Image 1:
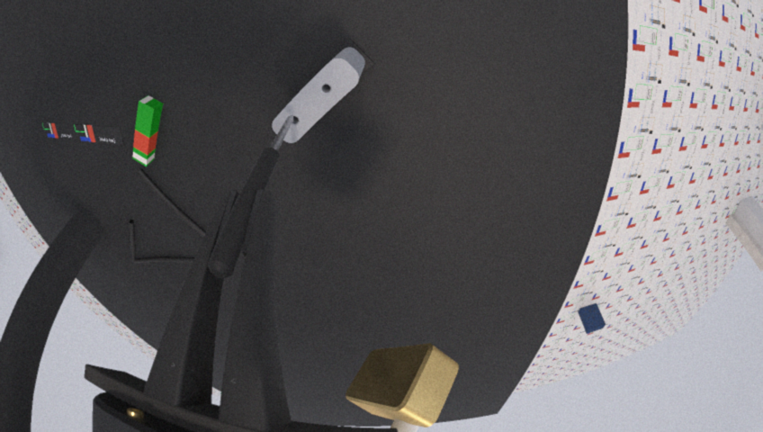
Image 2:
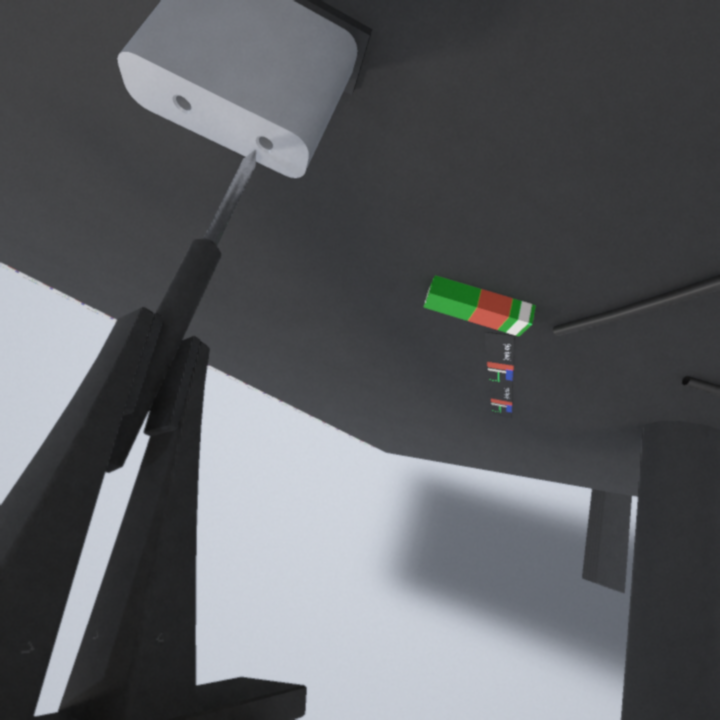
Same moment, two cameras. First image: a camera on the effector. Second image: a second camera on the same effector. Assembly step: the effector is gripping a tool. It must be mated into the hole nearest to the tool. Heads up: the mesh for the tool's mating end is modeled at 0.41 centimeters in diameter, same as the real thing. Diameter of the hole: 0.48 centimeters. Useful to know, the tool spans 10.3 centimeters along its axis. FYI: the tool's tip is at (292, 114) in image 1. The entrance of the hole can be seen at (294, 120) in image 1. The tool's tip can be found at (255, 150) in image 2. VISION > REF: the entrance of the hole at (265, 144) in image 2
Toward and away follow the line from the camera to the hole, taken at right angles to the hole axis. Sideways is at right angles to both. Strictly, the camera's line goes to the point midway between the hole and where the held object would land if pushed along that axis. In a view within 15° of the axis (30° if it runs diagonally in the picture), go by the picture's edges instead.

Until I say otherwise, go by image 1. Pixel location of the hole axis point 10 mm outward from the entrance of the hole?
(289, 127)
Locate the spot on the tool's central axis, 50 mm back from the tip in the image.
(264, 167)
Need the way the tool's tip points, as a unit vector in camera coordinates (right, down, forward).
[0.00, -0.71, 0.70]
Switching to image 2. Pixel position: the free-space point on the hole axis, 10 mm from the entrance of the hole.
(252, 168)
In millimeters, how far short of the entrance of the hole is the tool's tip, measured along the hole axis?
1 mm
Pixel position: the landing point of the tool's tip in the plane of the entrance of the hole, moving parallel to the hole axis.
(256, 147)
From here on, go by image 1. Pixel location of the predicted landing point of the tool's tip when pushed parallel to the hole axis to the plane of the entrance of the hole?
(293, 114)
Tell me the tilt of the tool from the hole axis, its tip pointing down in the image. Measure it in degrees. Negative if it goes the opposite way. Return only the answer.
-6
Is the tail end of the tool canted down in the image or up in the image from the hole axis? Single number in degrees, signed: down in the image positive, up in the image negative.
6
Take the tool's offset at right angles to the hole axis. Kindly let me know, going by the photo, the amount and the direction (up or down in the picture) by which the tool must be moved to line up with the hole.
Down, 4 mm
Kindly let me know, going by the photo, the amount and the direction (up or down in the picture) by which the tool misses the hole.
Up, 4 mm
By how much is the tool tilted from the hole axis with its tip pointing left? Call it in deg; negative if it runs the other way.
1
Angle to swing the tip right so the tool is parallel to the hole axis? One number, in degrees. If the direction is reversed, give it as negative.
1
